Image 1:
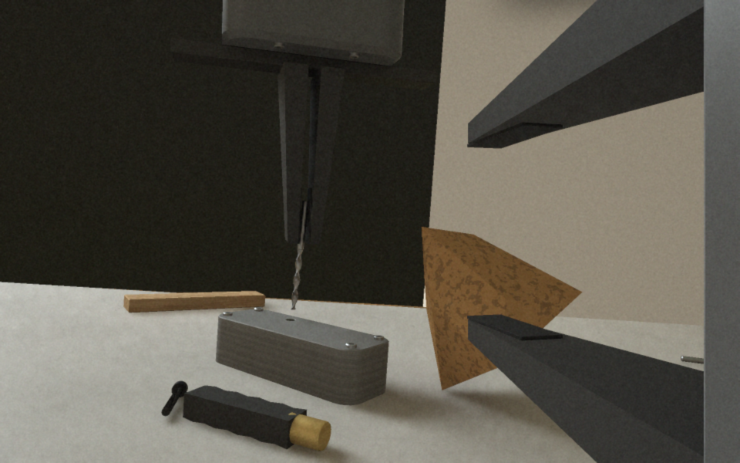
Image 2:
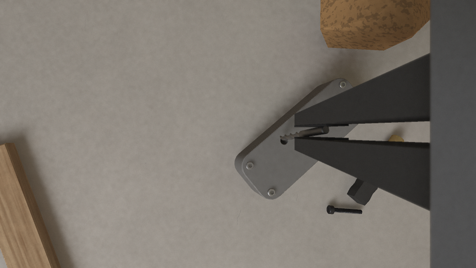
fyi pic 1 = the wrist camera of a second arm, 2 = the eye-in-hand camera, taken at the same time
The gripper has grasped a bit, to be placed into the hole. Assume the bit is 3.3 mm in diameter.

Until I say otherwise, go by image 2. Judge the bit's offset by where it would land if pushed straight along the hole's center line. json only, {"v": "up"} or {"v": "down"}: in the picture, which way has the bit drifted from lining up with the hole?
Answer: {"v": "up"}
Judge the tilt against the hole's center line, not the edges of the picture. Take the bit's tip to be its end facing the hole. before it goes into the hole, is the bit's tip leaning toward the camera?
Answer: no
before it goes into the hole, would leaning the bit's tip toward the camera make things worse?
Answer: no
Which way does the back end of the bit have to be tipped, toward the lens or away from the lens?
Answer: Away from the lens
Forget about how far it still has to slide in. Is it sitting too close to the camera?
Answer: Yes
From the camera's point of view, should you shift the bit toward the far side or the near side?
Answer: The far side
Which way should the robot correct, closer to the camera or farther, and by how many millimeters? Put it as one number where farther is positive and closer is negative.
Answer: +3 mm
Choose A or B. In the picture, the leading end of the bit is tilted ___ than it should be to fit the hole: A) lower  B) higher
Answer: A
